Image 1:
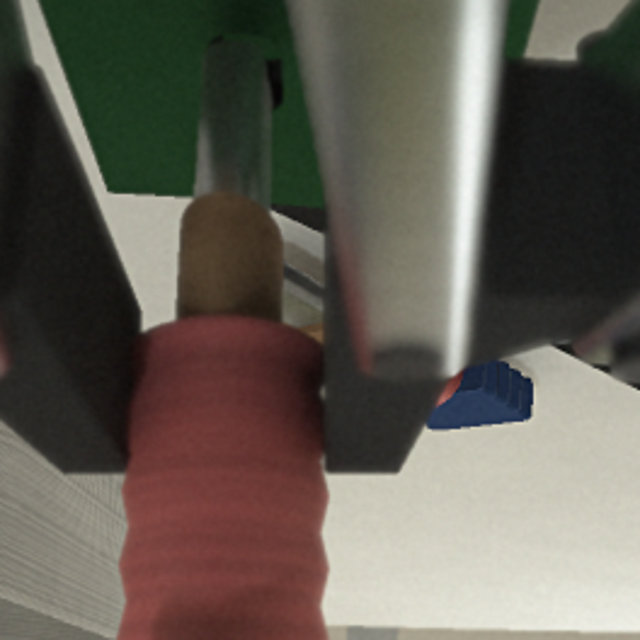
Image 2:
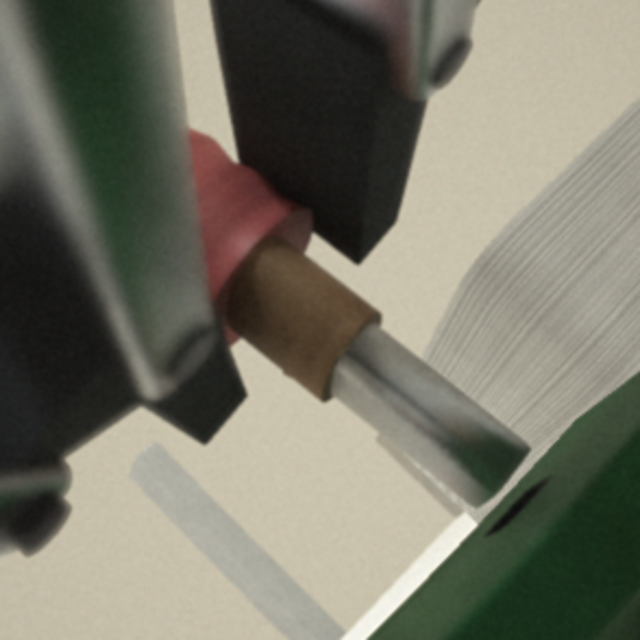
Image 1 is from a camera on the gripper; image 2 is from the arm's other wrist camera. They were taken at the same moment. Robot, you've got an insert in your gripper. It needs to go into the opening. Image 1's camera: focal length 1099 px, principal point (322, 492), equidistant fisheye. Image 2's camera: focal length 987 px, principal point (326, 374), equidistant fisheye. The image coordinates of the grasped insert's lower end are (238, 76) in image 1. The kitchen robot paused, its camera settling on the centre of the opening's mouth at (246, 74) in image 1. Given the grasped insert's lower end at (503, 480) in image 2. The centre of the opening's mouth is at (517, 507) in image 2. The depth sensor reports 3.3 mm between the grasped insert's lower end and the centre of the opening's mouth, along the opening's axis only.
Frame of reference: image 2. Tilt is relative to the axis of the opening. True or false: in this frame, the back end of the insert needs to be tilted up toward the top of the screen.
True

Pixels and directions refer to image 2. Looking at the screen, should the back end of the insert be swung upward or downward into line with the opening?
upward

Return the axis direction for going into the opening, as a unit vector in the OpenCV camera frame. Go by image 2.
[0.71, 0.69, -0.16]

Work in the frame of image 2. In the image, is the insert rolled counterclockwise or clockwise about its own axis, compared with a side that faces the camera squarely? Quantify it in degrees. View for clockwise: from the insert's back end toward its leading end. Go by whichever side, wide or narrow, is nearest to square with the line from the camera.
15 degrees counterclockwise

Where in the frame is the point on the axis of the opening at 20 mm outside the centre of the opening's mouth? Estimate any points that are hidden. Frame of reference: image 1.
(223, 227)

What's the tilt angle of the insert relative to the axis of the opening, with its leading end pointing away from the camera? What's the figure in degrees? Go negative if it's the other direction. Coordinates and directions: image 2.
1

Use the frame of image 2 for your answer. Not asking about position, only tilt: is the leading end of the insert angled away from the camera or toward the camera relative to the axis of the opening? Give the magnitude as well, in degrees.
1 degree away

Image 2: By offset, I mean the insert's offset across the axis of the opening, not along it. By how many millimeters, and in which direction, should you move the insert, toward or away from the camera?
4.3 mm away from the camera

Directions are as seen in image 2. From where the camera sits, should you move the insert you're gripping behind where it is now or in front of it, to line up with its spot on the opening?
Behind

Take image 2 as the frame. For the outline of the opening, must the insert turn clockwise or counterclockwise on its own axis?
clockwise

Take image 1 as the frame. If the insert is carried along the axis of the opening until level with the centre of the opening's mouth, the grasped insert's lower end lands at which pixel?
(242, 52)

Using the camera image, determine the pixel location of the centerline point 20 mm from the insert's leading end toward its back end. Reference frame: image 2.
(353, 361)

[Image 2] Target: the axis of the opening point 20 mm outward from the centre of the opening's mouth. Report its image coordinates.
(385, 380)

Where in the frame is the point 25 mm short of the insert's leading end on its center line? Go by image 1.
(231, 281)

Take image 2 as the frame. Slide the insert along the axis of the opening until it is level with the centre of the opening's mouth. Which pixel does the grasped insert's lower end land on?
(526, 502)
